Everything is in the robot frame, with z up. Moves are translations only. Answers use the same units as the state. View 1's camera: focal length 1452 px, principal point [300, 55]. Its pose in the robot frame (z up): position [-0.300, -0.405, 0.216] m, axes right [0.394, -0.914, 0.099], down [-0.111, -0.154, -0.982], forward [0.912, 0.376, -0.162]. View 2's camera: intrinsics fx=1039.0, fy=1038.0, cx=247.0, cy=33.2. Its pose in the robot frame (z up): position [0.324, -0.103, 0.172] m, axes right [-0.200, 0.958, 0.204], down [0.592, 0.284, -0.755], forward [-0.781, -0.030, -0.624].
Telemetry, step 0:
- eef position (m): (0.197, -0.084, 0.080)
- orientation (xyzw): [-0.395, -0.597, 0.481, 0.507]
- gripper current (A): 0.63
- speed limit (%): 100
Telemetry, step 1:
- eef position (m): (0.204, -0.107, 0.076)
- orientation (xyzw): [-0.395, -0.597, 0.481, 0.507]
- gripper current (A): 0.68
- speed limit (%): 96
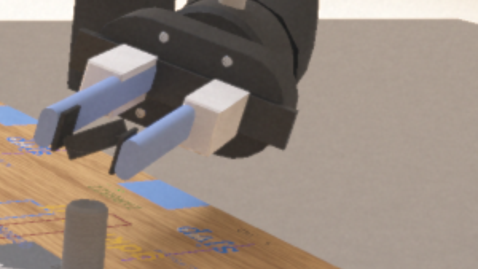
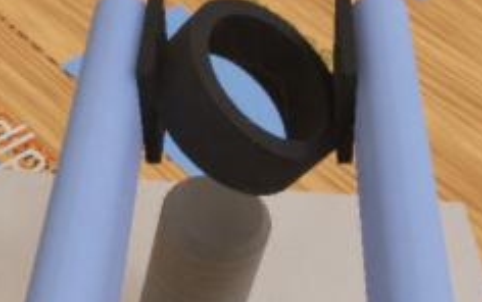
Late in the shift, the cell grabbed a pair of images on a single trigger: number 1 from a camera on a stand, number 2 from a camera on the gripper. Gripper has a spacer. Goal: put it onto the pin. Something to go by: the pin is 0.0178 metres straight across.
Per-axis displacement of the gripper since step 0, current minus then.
(0.007, -0.023, -0.004)
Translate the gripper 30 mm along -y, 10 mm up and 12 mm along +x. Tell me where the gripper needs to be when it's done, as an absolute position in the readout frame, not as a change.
(0.216, -0.137, 0.086)
